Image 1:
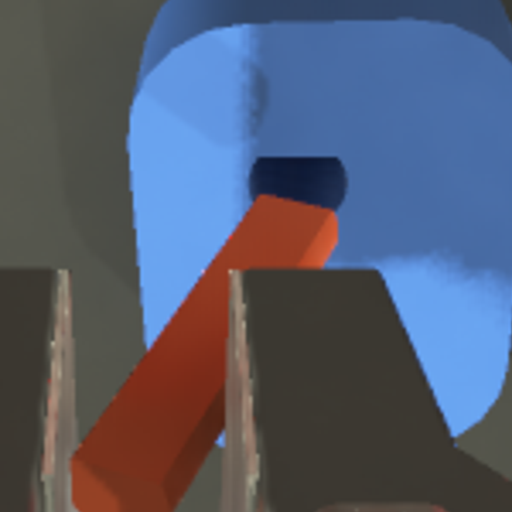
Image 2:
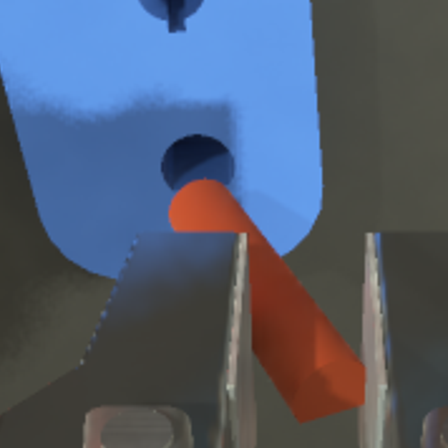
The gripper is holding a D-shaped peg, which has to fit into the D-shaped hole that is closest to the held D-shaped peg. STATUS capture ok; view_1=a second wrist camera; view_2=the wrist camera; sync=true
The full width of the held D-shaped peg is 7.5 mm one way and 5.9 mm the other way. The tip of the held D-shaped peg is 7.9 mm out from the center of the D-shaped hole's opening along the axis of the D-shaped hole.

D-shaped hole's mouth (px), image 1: [297, 184]
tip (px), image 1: [294, 224]
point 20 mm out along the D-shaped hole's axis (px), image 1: [294, 319]
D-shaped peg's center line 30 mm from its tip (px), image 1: [145, 450]
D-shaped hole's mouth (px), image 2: [198, 167]
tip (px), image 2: [201, 209]
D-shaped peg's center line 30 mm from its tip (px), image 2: [310, 364]
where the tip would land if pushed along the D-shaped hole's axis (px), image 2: [200, 174]
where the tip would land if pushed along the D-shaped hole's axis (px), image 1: [295, 175]
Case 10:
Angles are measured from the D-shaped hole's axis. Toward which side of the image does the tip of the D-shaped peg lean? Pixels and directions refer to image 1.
Right
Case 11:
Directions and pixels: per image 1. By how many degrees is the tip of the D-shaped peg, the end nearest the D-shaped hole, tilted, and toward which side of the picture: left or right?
19° to the right
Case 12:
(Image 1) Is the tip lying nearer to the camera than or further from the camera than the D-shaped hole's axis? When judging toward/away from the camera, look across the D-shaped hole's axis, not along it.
nearer
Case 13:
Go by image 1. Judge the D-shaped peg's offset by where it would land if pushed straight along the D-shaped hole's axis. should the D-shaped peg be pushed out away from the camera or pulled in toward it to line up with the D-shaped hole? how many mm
pushed out away from the camera, 0.9 mm
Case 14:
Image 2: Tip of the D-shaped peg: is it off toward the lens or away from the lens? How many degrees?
Away from the lens, 2°
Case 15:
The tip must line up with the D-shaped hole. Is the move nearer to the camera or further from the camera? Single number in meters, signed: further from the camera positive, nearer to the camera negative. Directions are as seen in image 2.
-0.0009
